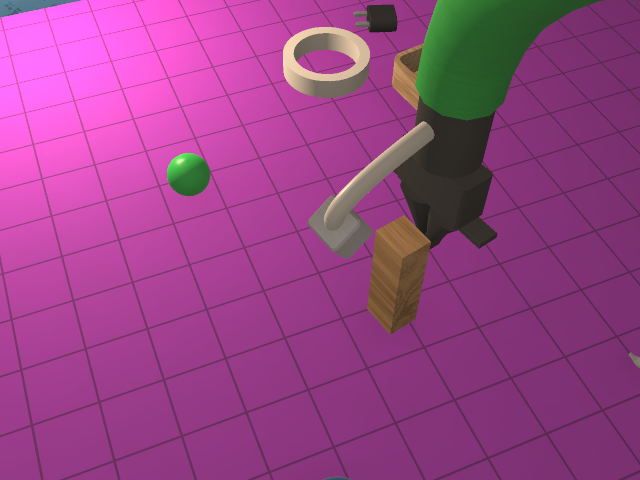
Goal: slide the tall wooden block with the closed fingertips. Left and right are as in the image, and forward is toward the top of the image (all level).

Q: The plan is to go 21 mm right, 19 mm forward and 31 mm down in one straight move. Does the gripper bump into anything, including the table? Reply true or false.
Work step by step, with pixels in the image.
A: Path of the gripper's tip: (429, 242) to (447, 248)
Height above the table: 79 mm to 48 mm
Nothing is in the way.
Answer: false
